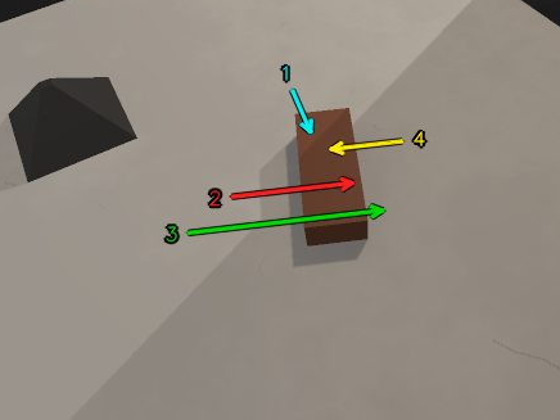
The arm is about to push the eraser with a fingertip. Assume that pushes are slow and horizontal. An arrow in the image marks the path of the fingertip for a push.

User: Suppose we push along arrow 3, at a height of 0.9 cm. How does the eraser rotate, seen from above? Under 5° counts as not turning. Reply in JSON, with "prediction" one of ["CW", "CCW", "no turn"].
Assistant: {"prediction": "CCW"}

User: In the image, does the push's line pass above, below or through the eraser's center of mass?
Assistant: Below it

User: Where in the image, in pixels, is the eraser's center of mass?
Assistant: (329, 172)

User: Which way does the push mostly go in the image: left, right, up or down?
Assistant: right
